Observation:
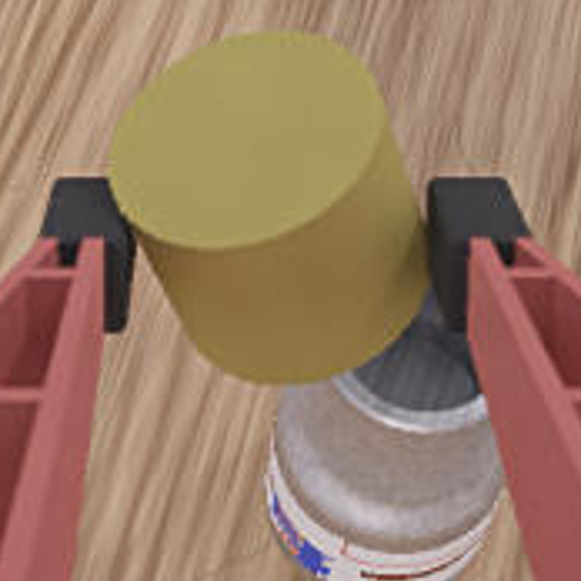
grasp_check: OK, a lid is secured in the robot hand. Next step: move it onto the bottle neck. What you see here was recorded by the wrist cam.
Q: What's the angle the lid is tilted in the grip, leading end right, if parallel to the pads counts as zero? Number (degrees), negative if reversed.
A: 17
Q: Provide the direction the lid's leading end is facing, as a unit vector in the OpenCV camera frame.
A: [0.29, 0.69, 0.66]
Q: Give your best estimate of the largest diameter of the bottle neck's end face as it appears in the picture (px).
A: 200 px
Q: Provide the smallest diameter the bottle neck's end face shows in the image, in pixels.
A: 173 px
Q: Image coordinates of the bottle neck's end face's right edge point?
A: (519, 358)
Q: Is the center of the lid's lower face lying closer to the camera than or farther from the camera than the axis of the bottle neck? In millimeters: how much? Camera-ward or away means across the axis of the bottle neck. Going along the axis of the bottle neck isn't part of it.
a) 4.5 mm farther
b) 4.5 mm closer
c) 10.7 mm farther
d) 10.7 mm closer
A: b
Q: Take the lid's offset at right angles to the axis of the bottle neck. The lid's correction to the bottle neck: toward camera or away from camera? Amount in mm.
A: Away from camera, 4.5 mm.
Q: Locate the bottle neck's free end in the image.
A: (421, 334)
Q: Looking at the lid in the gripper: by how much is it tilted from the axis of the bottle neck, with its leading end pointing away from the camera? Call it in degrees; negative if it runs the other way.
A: -3
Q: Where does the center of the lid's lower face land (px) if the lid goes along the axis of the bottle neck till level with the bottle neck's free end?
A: (293, 339)
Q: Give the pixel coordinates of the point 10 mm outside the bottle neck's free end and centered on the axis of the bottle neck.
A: (433, 291)
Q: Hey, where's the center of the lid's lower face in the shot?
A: (304, 275)
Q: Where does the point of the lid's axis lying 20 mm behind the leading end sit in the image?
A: (252, 156)
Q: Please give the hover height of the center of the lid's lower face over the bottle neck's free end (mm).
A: 14.6 mm
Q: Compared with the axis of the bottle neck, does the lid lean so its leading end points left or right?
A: Right
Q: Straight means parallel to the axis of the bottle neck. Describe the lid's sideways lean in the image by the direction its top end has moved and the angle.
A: Left, 21°
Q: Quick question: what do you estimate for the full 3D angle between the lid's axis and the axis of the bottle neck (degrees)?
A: 21°
